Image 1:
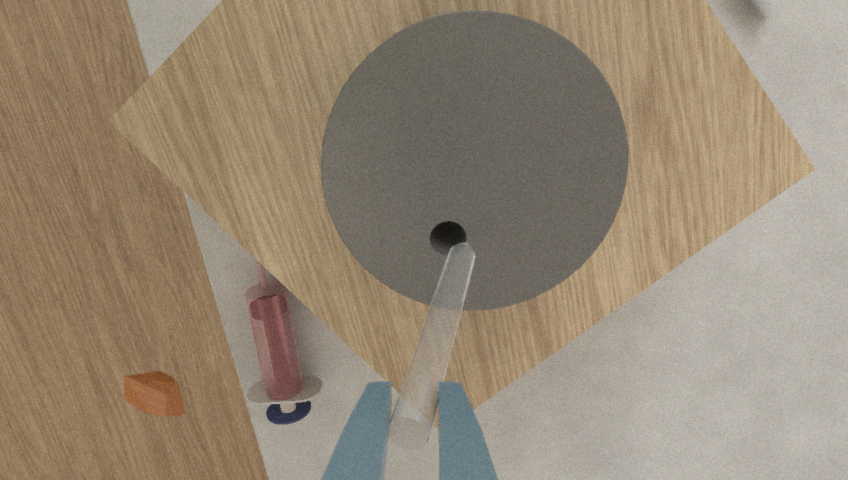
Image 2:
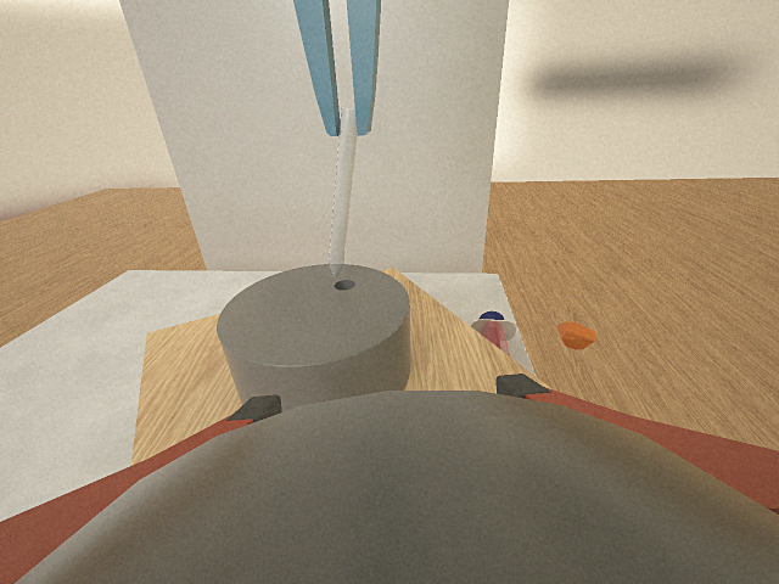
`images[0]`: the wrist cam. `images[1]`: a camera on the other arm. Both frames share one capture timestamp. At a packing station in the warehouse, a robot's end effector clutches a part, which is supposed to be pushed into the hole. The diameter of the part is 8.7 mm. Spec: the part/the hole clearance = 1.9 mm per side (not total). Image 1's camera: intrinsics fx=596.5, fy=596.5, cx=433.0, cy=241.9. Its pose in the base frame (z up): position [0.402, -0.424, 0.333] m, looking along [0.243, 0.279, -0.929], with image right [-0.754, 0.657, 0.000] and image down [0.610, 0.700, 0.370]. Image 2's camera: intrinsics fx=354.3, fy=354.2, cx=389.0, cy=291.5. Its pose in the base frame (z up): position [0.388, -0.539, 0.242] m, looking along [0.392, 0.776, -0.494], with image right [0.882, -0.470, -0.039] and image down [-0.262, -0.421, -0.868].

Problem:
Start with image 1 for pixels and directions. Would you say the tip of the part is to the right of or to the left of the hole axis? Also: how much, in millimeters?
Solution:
5.4 mm right
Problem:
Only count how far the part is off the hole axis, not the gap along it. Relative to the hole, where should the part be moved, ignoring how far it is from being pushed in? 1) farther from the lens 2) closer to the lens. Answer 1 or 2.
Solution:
2
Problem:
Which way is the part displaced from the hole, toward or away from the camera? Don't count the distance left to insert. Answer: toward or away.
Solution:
away
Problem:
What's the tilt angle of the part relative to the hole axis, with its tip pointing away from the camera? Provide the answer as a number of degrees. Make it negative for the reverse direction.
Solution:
-3
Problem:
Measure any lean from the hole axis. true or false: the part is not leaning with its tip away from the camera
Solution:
true
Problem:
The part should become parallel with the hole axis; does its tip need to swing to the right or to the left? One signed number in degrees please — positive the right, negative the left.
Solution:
-11
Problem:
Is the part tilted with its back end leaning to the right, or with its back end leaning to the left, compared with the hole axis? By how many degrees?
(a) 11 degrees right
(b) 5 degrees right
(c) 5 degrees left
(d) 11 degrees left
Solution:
d
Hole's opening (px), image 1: (448, 238)
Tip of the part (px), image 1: (465, 245)
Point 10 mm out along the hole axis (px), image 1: (449, 249)
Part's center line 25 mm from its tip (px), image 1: (453, 282)
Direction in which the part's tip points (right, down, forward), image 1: [0.18, -0.43, 0.88]
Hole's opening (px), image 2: (344, 284)
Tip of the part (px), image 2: (335, 275)
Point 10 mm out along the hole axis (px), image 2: (343, 269)
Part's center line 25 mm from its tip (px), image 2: (338, 234)
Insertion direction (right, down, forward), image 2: [0.04, 0.87, 0.49]
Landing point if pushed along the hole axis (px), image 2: (336, 284)
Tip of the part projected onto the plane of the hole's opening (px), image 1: (464, 239)
